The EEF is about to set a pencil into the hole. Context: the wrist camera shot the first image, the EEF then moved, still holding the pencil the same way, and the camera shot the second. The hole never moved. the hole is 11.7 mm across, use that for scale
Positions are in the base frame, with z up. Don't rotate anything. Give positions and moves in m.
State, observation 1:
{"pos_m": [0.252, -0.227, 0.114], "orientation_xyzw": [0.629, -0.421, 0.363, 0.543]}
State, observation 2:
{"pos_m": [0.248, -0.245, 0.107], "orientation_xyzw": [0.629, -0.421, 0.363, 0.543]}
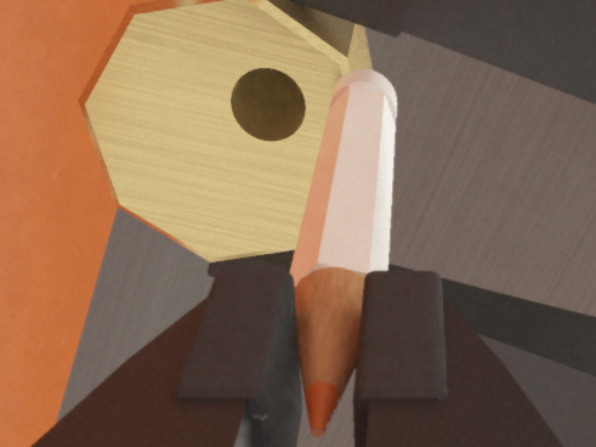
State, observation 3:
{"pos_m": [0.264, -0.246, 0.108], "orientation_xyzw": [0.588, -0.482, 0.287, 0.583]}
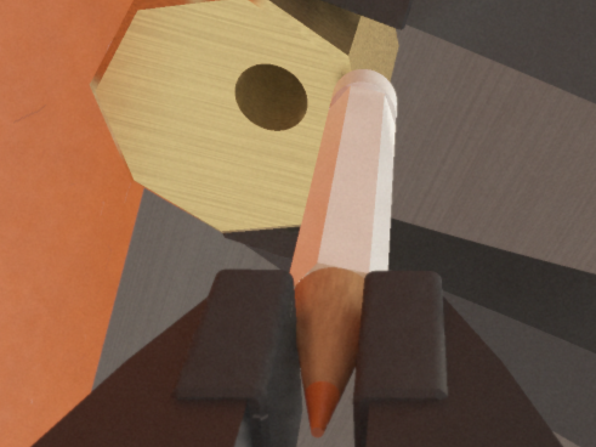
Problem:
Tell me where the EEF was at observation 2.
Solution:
[0.248, -0.245, 0.107]
